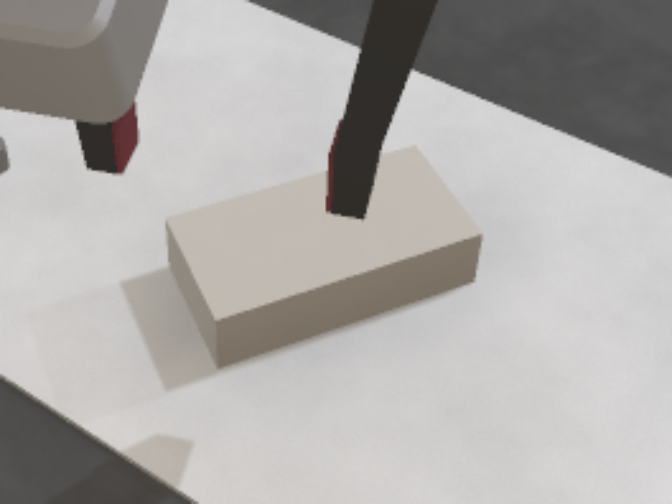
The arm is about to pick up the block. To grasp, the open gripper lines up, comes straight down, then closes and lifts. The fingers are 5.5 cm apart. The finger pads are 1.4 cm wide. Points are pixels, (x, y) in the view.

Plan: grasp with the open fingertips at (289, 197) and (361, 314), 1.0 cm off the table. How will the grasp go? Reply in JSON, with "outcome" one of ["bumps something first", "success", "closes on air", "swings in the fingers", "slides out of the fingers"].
{"outcome": "success"}
